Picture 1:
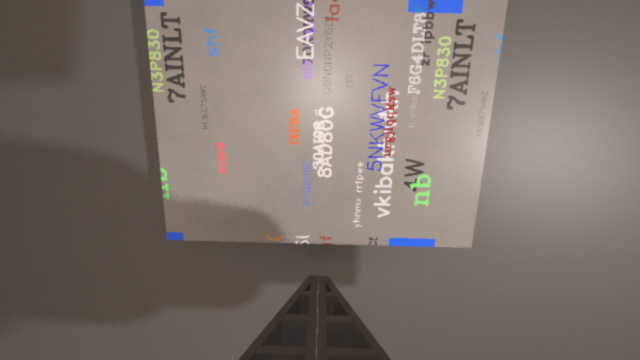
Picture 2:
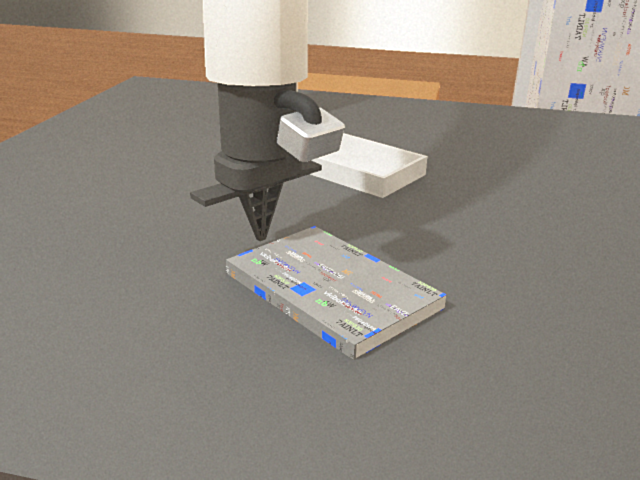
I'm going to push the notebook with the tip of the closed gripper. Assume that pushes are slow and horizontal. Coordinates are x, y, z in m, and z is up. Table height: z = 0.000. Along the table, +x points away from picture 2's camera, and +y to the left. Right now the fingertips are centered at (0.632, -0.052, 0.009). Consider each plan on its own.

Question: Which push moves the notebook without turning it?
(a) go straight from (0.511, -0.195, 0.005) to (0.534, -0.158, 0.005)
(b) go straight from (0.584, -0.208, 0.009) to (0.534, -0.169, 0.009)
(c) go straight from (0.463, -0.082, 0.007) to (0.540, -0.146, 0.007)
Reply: (a)

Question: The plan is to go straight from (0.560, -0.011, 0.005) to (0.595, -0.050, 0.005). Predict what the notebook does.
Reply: It slides, and turns clockwise by about 15° (seen from above).

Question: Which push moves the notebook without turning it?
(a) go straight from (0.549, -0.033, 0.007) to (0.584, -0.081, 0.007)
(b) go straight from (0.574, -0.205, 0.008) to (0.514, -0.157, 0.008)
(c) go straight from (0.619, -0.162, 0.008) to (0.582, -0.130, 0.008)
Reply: (c)

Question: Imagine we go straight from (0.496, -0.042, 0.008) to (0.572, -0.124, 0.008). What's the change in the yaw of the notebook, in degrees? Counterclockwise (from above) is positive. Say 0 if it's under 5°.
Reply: 0

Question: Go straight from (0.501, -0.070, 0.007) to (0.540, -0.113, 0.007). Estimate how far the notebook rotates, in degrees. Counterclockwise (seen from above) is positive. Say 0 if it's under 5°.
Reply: 11

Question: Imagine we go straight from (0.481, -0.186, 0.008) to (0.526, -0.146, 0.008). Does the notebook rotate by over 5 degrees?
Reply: No
